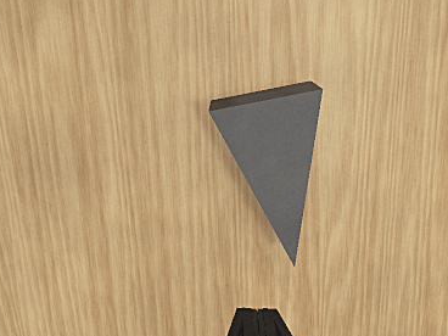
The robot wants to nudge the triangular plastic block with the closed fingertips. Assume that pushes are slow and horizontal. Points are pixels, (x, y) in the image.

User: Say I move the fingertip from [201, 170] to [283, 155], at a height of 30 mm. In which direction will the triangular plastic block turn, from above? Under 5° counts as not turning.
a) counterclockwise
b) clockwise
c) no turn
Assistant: c
